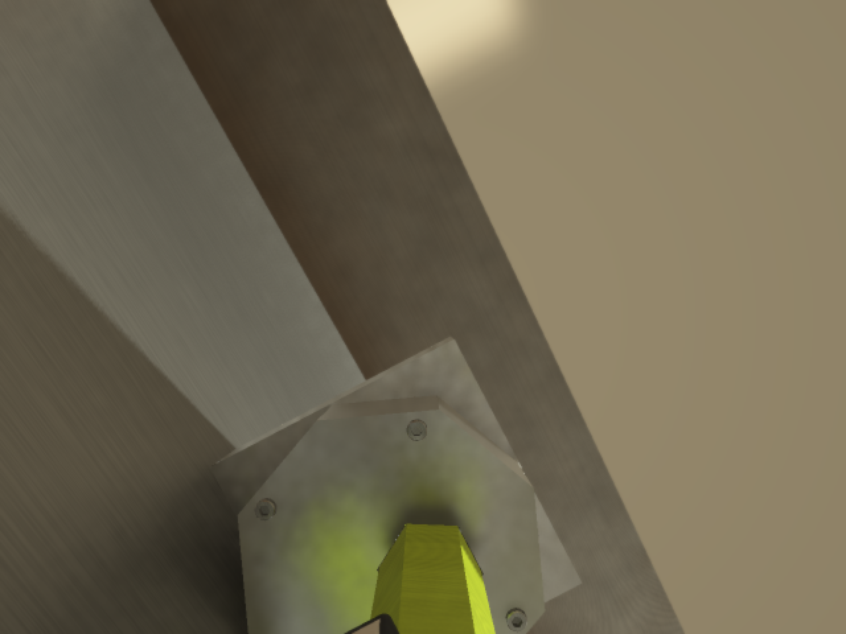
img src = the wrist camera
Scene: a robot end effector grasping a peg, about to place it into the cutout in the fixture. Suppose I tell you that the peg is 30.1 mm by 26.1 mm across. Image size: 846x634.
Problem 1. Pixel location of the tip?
(430, 568)

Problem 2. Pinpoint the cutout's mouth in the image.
(430, 571)

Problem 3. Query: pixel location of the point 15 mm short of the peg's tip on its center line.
(431, 599)

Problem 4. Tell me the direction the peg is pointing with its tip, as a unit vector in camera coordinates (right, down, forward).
[0.00, 0.00, 1.00]

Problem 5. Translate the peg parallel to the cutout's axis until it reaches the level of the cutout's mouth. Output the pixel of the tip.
(429, 556)

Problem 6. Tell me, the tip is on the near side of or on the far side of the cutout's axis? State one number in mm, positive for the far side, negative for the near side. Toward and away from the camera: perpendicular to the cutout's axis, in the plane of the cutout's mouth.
-4.9

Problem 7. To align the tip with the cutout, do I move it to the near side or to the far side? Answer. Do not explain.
far side

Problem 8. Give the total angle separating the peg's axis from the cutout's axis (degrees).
0
